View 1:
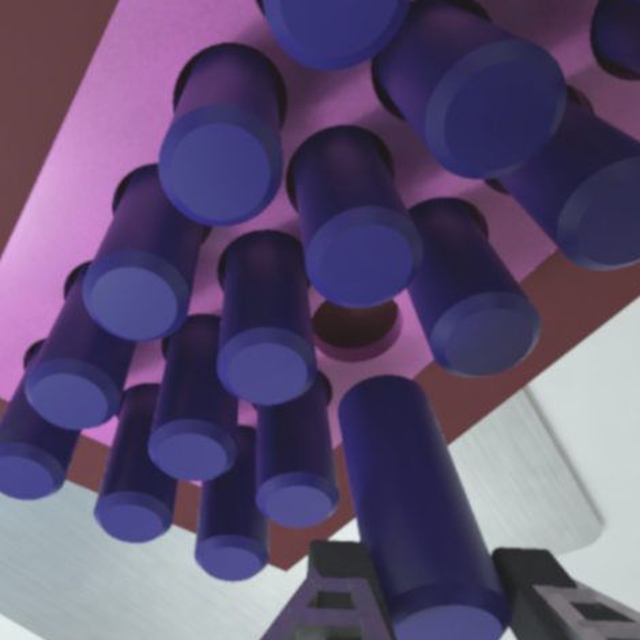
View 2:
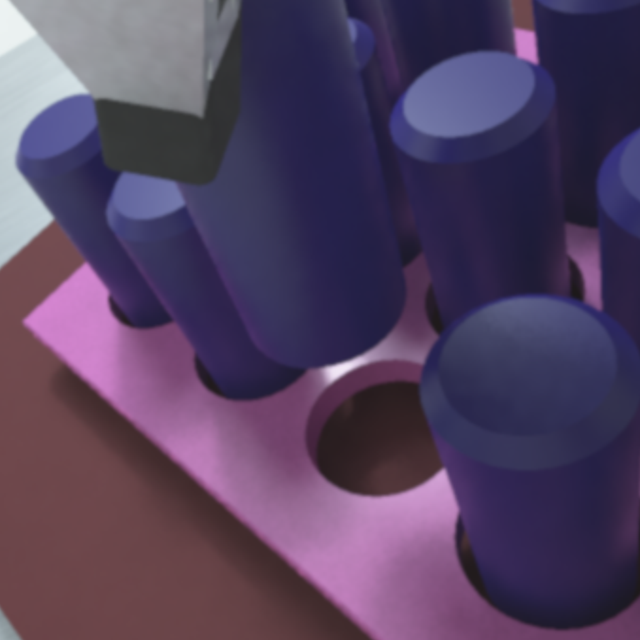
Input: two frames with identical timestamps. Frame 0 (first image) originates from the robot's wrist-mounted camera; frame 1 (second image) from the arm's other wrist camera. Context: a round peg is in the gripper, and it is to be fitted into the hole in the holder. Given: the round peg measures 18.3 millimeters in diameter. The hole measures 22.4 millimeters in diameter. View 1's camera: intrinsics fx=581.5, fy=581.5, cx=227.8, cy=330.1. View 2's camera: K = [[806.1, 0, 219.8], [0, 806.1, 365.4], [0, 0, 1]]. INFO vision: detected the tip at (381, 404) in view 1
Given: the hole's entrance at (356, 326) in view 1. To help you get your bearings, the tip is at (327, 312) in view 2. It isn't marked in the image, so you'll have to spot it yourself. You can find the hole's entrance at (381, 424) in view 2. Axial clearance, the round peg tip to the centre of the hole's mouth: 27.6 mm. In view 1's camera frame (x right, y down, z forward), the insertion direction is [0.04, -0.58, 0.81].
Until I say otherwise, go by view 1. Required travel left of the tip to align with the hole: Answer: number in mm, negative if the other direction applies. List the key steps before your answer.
Tip at (381, 404), hole at (356, 326)
Gap along the axis ≈ 27.6 mm
Pushed straight in, it lands at (361, 326)
Its miss has a component of 5.7 px right
Scale that way ≈ 4.2 px/mm
Offset = 5.7 / 4.2 = 1.4 mm
Answer: 1.4
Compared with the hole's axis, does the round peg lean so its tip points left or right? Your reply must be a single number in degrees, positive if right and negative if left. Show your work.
Tip at (381, 404)
30 mm back along its center line: (414, 524)
If it were straight, that would be at (412, 530)
The difference has a component of 3.5 px right
At about 6.34 px/mm, that's 3.5 / 6.34 = 0.6 mm
Its back end leans asin(0.6 / 30) = 1° that way, so its tip points left
Answer: -1
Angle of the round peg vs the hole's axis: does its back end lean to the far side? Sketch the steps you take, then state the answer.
If it were straight, the round peg would be seen about 44° from end-on
It's seen about 41° from end-on
Its back end leans 44 - 41 = 3° to the near side, so its tip points to the far side
Answer: no
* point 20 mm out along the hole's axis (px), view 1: (368, 380)
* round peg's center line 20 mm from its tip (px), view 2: (282, 183)
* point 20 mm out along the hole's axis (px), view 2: (345, 341)
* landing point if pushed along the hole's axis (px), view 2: (381, 433)
